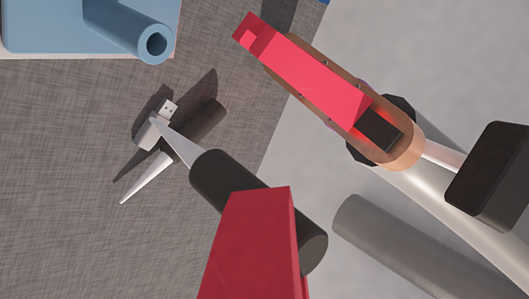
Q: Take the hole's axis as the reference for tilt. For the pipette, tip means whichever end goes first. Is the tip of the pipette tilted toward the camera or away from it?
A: away
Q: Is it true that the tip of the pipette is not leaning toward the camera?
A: Yes
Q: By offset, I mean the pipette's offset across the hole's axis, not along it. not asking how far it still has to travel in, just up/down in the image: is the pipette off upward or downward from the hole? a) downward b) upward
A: a
